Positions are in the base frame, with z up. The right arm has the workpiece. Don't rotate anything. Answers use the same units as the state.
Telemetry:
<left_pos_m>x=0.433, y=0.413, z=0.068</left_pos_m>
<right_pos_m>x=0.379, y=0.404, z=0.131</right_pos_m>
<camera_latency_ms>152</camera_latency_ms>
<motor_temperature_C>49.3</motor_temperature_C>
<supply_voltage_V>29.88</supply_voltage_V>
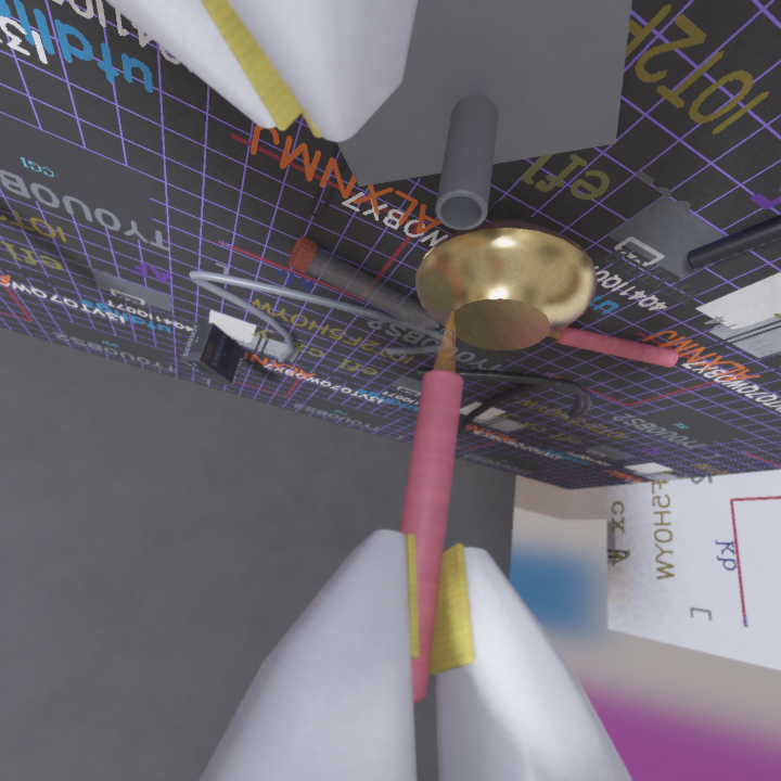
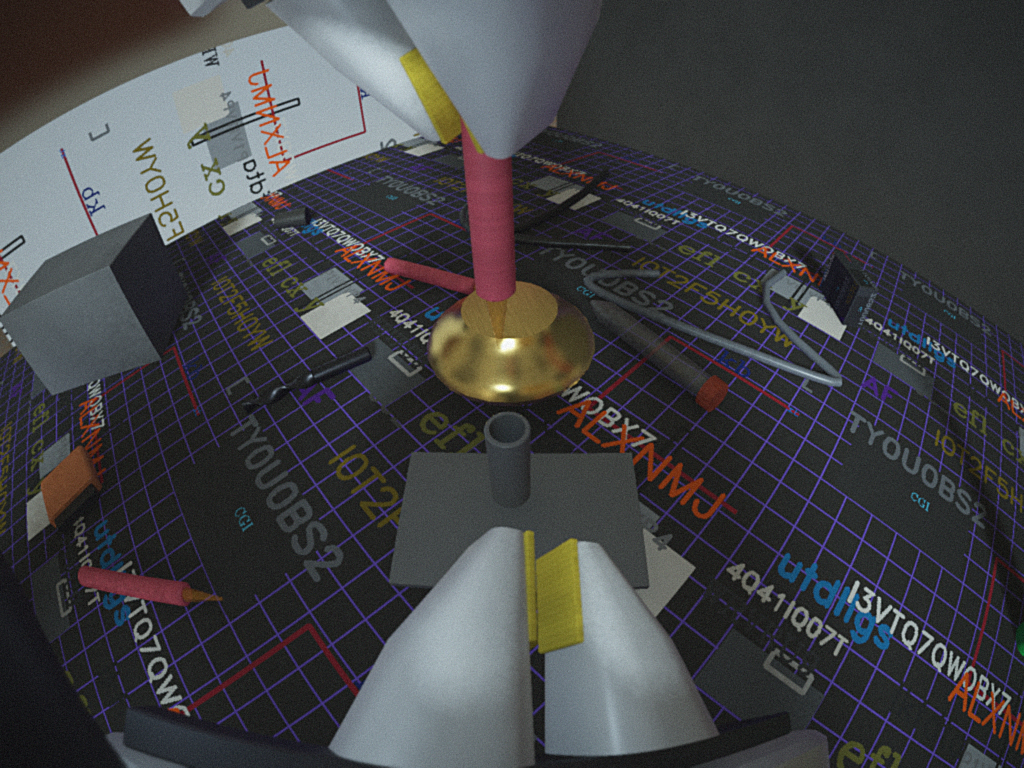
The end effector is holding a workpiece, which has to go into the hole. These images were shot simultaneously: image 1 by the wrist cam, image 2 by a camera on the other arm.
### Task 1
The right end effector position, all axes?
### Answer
x=0.379, y=0.404, z=0.131
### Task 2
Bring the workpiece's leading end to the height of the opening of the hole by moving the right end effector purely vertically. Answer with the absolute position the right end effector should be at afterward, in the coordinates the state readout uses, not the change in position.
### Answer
x=0.379, y=0.404, z=0.099
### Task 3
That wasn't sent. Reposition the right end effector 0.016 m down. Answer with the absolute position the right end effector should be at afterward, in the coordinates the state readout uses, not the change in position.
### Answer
x=0.379, y=0.404, z=0.115
